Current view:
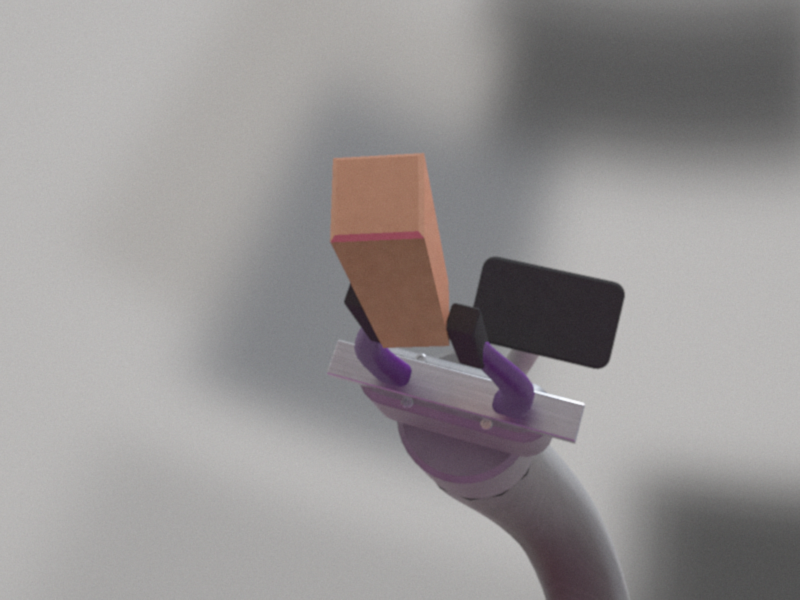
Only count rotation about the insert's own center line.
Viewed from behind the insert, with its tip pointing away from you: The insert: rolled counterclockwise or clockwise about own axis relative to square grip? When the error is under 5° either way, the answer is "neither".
Clockwise
